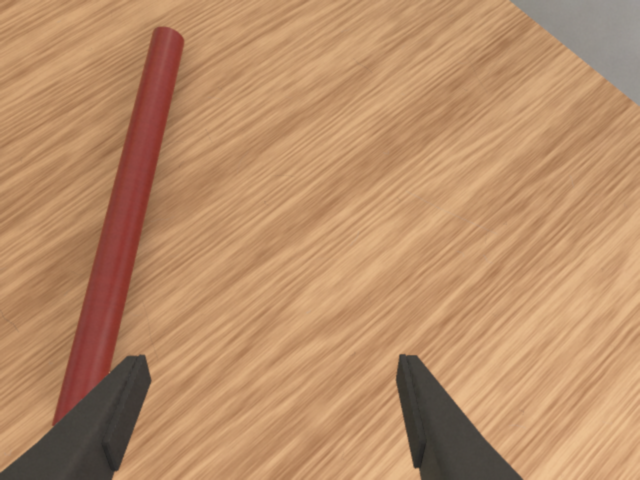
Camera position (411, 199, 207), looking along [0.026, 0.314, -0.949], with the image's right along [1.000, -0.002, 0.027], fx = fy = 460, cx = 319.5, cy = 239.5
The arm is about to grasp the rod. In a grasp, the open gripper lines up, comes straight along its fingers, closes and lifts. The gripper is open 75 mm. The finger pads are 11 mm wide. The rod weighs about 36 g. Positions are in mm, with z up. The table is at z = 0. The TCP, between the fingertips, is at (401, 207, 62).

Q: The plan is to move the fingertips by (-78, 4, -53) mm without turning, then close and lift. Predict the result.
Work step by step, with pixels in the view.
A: Open fingertips: (1, 362) and (185, 362)
Their height above the table: 9 mm
Way in: clear.
The fingers overlap it by 18 mm from their tips.
Width at the pads: 16 mm
Once gripped, the pads press on it about 5° from head-on.
Weight: about 36 g
Center of mass: (128, 204)
The pads can hold that.
Answer: It's held firmly, and lifts cleanly.

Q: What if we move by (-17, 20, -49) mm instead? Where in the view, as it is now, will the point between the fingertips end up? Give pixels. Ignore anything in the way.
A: (242, 322)
